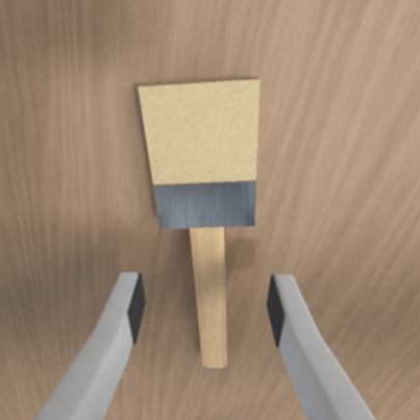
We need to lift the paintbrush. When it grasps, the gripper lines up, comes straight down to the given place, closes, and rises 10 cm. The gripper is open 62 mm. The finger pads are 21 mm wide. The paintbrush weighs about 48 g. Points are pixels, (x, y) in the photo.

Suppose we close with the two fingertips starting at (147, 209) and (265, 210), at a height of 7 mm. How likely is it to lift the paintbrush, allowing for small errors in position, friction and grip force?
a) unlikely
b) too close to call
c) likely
c
